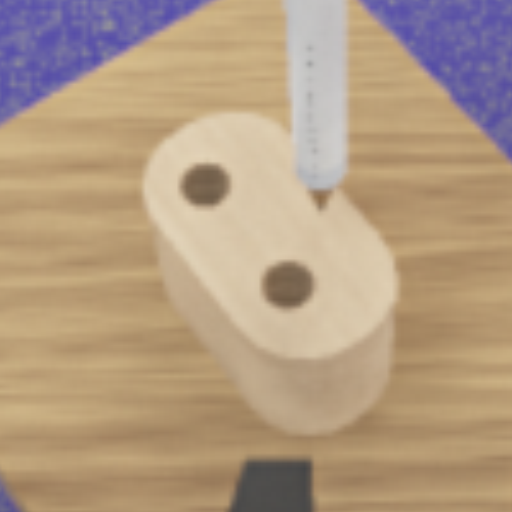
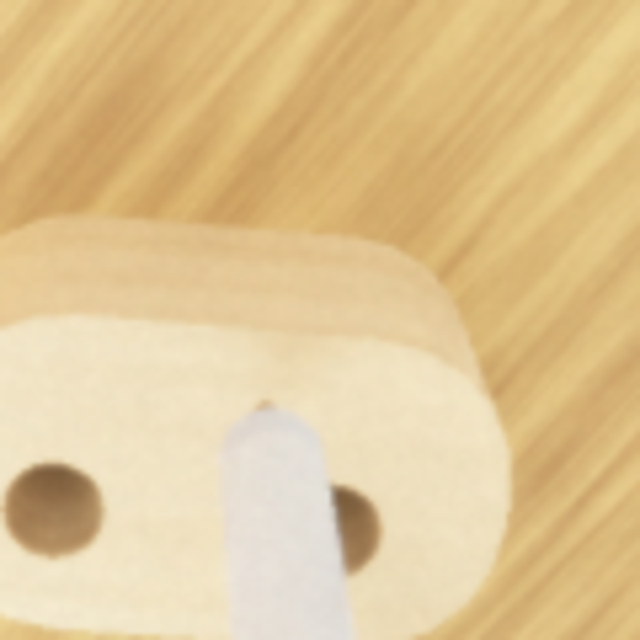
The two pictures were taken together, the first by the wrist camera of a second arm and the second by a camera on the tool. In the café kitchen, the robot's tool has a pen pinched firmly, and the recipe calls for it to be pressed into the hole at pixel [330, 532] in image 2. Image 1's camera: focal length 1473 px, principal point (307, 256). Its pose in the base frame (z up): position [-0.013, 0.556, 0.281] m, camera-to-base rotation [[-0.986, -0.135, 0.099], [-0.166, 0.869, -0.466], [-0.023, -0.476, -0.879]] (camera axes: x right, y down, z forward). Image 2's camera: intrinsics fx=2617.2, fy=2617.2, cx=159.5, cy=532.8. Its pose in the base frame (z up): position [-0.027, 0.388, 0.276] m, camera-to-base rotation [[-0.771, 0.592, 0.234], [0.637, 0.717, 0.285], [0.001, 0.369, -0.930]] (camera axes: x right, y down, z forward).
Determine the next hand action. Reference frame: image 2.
Move the pen 4 mm to the right and 12 mm further from the camera. Then guide it straight in.
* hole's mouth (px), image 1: (287, 284)
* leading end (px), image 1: (321, 209)
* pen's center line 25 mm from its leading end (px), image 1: (318, 120)
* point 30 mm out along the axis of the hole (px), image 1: (280, 182)
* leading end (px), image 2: (264, 403)
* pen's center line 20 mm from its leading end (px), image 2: (275, 495)
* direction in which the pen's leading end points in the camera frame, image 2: [0.00, -0.37, 0.93]
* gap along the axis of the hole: 2 mm
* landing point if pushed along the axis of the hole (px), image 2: (263, 394)
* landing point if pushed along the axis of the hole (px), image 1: (321, 217)
